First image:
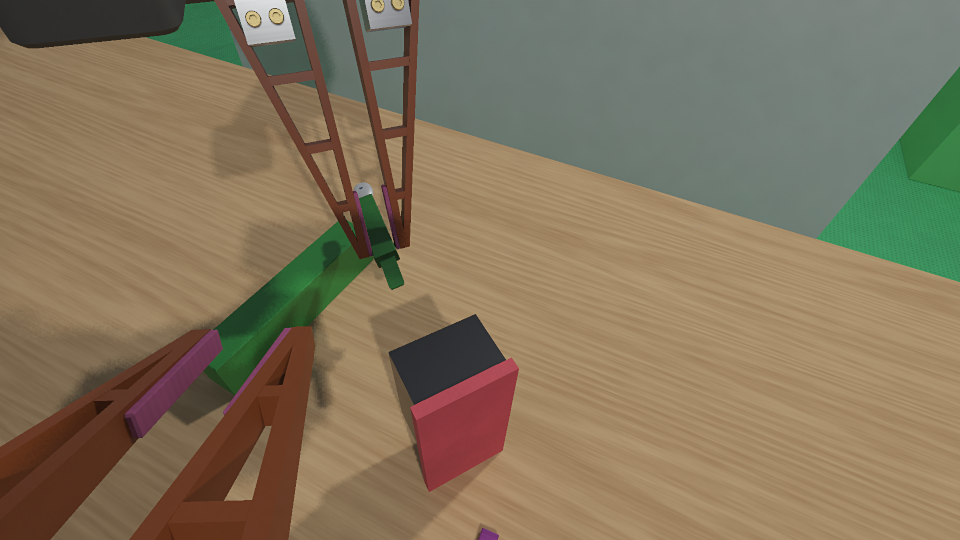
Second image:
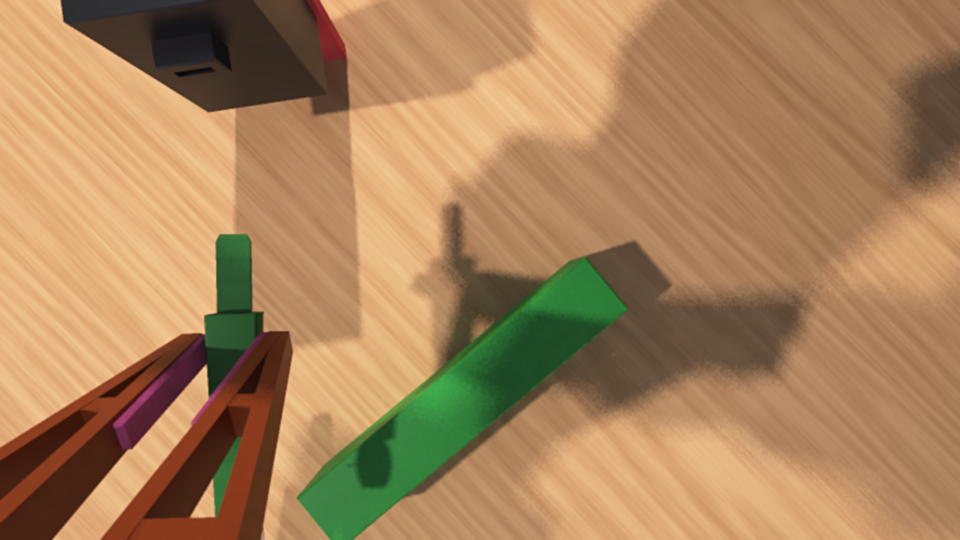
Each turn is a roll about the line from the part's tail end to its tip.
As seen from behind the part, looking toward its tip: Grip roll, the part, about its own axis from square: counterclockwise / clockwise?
clockwise
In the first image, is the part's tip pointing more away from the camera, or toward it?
toward
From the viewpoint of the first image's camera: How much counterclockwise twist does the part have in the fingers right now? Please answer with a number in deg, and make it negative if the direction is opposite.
+12
